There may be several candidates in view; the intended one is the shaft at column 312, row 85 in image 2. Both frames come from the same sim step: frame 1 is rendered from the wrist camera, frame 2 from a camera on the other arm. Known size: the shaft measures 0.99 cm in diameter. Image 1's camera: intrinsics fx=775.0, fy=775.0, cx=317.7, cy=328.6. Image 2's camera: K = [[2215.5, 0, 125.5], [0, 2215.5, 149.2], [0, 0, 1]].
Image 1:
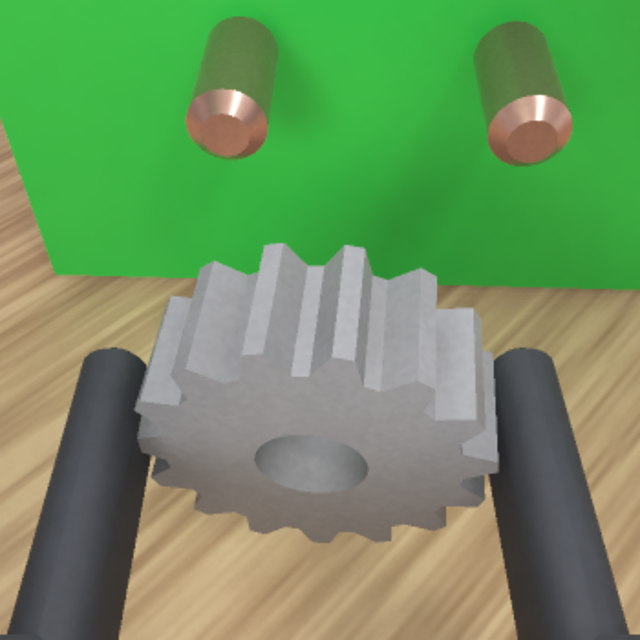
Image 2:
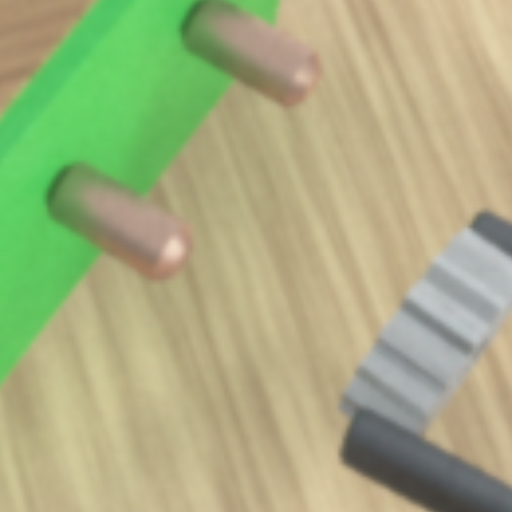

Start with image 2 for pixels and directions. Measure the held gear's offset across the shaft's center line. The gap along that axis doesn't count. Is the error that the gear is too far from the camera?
No
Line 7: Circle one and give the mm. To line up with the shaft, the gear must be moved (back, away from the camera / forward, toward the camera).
Back, away from the camera, 7.2 mm
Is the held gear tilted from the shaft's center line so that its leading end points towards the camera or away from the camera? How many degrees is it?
1° towards
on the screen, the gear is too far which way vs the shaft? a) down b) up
a
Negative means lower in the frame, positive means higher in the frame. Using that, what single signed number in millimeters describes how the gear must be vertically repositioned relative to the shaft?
+23.0 mm
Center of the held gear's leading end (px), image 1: (324, 361)
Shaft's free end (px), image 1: (532, 142)
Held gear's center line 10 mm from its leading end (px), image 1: (313, 450)
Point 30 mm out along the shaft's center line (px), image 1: (580, 331)
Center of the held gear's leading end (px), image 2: (402, 318)
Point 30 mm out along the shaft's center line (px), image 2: (486, 185)
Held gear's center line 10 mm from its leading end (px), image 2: (459, 359)
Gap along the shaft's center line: 30.0 mm
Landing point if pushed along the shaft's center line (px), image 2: (226, 214)
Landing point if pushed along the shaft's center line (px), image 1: (332, 174)
